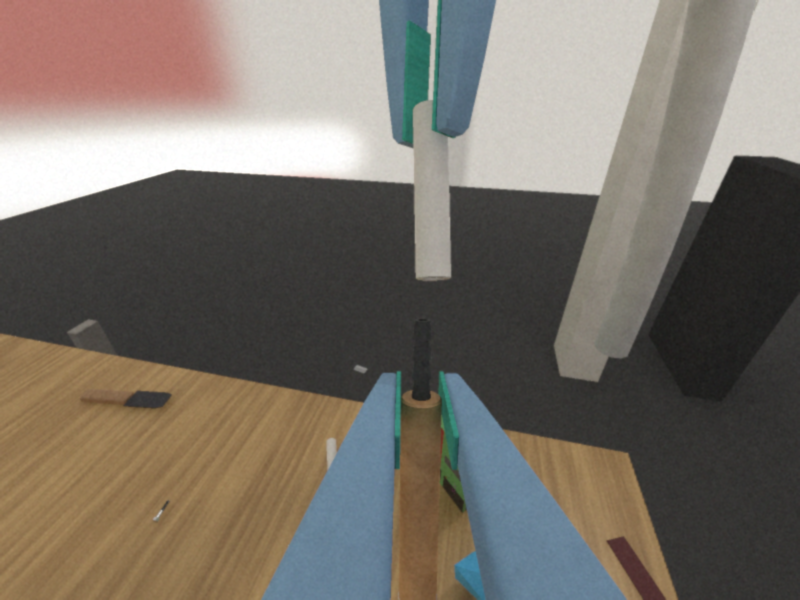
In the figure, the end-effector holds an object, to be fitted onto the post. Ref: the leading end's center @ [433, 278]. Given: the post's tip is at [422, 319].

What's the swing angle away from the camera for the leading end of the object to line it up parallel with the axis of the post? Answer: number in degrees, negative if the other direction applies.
11
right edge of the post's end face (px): [430, 320]
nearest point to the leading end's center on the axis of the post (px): [423, 279]
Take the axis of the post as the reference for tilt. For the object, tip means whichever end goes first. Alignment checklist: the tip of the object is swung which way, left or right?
right
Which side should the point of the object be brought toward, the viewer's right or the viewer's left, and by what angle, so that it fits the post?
The viewer's left, 2°
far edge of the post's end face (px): [422, 318]
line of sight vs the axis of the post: 78°
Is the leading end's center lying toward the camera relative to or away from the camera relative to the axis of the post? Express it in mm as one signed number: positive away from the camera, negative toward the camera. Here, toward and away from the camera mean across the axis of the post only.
2.9
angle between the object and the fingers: 10°
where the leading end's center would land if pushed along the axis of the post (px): [432, 318]
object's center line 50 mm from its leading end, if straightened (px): [437, 104]
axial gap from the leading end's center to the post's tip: 12.4 mm
